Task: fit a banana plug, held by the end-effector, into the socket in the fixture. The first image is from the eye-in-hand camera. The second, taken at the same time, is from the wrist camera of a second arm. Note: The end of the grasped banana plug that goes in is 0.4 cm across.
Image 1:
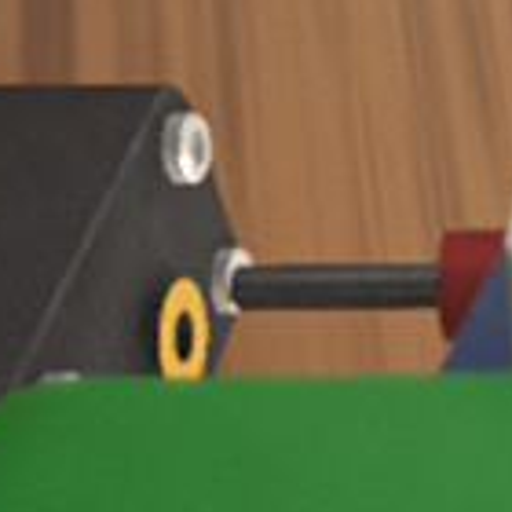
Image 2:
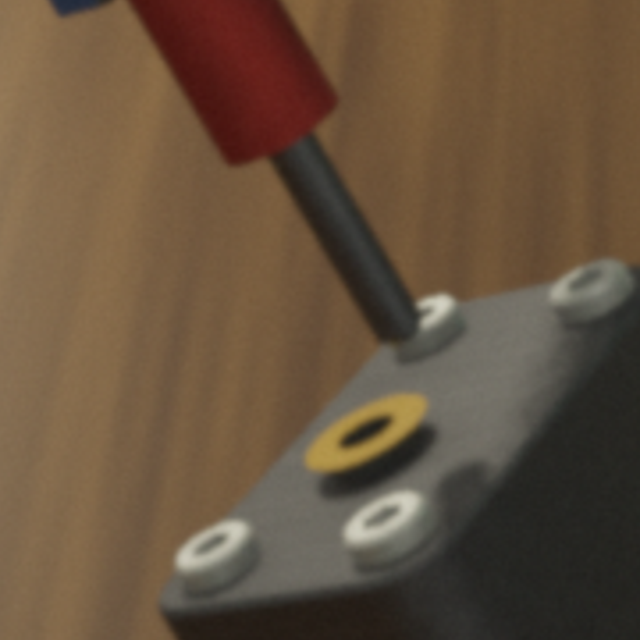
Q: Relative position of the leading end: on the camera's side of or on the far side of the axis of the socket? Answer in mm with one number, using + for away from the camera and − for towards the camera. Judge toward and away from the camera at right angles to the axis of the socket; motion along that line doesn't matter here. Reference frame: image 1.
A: -5.8
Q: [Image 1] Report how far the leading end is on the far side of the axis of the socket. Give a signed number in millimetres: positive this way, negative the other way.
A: -5.8
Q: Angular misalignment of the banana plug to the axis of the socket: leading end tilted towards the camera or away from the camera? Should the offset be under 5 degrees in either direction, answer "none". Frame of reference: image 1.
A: none
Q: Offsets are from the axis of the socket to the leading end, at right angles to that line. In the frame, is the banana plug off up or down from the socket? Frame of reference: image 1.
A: up
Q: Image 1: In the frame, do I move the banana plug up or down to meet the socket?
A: down
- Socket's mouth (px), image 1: (183, 336)
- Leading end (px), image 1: (233, 288)
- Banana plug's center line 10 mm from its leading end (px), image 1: (352, 287)
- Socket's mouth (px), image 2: (365, 432)
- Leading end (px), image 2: (404, 335)
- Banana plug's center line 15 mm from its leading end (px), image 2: (302, 164)
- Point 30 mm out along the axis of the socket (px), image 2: (175, 88)
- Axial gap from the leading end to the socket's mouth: 6.5 mm
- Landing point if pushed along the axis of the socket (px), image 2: (445, 409)
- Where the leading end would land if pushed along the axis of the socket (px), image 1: (157, 288)
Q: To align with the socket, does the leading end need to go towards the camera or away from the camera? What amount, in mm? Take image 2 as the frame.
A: 3.9 mm away
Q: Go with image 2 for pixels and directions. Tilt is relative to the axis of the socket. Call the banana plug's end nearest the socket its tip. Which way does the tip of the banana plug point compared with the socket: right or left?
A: Right
